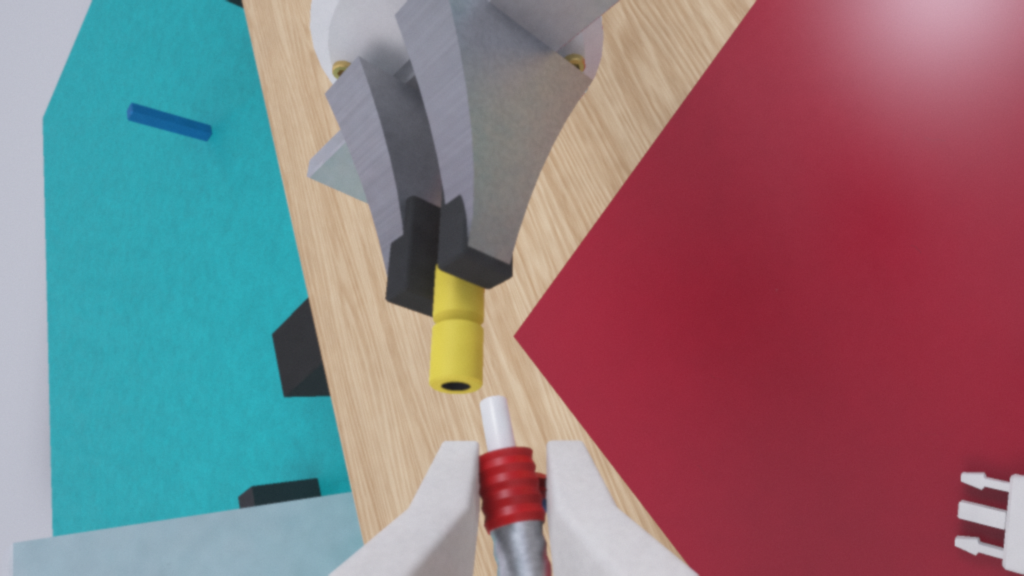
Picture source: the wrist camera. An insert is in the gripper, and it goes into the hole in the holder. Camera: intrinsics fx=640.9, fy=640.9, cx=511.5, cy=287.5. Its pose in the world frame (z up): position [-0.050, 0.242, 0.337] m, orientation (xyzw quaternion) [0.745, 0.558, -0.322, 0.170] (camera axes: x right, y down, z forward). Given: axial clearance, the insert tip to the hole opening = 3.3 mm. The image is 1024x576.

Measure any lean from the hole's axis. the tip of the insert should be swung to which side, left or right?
right
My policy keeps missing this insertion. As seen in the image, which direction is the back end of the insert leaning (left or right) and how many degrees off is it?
Right, 10 degrees
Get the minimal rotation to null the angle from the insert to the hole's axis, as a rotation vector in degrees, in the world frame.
[2, -5, -10]
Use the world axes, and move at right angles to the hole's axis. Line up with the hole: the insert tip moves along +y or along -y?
-y
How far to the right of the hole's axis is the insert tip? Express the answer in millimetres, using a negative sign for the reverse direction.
6.1
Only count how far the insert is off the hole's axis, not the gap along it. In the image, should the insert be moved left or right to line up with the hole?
Left
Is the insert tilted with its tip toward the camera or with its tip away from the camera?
It's tilted 4° with its tip away from the camera.
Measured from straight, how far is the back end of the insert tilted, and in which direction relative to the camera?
4°, toward the camera
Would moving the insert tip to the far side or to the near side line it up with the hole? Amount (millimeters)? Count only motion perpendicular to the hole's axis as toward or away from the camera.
far side, 3.0 mm
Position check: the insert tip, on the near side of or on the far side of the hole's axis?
near side
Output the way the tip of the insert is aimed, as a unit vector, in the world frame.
[-0.97, -0.17, -0.16]
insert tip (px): (493, 401)
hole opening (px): (455, 386)
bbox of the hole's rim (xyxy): [440, 381, 470, 391]
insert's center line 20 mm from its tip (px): (517, 532)
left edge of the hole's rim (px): (440, 386)
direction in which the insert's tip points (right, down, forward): [-0.19, -0.84, 0.50]
